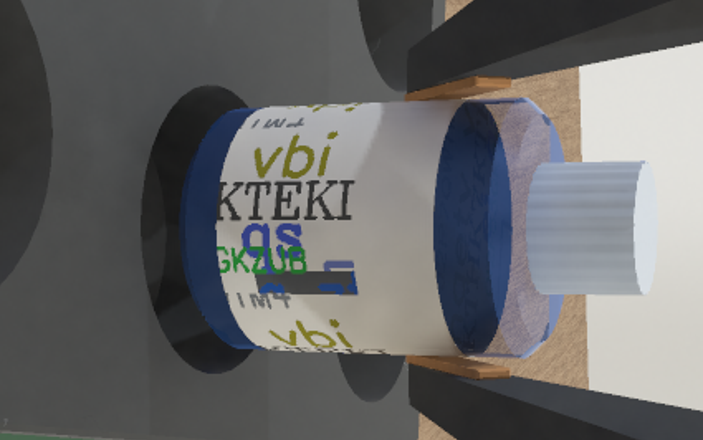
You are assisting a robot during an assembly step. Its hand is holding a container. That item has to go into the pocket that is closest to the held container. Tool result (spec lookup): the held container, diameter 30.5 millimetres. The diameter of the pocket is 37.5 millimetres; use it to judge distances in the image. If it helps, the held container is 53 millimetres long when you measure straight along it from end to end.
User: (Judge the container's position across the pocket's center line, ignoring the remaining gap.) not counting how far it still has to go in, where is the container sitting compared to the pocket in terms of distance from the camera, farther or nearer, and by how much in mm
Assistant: nearer, 2.2 mm

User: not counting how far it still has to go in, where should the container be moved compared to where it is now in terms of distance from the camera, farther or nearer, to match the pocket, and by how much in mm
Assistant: farther, 2.2 mm

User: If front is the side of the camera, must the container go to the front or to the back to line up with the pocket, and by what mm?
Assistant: To the back, 2.2 mm.
